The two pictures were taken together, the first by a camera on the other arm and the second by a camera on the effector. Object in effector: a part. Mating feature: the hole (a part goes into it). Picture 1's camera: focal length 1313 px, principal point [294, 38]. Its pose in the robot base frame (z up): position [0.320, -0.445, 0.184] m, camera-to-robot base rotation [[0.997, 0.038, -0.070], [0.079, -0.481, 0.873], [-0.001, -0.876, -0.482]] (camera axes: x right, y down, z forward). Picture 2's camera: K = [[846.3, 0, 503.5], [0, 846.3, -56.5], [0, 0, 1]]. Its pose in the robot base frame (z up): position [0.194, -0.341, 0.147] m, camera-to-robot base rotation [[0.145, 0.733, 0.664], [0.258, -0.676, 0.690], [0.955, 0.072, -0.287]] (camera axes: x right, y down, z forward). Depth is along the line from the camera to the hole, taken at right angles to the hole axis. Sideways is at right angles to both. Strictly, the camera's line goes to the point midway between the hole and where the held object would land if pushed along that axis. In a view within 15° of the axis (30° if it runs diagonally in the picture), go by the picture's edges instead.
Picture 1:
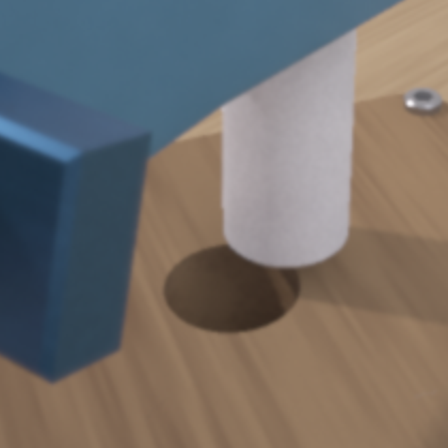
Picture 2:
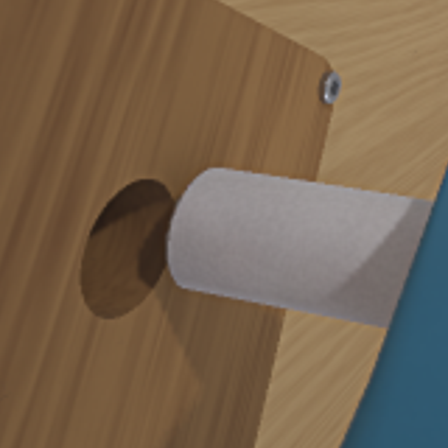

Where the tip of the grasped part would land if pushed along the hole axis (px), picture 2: [179, 222]
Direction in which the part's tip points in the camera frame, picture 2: [-0.96, -0.07, 0.26]
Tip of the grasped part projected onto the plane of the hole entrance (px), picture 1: [286, 253]
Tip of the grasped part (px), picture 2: [199, 226]
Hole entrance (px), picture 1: [232, 286]
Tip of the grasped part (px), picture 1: [285, 233]

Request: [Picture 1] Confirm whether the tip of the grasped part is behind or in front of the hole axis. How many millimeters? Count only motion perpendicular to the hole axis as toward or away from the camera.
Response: 7.2 mm behind

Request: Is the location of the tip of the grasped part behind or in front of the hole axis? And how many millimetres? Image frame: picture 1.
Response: 7.2 mm behind
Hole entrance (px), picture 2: [131, 247]
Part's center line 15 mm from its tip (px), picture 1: [287, 145]
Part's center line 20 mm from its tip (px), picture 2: [315, 246]
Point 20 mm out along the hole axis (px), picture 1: [228, 169]

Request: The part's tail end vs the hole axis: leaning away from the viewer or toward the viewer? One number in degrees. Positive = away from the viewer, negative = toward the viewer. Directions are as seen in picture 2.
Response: 1.3

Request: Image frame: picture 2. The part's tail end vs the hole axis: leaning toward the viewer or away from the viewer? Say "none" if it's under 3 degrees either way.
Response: none
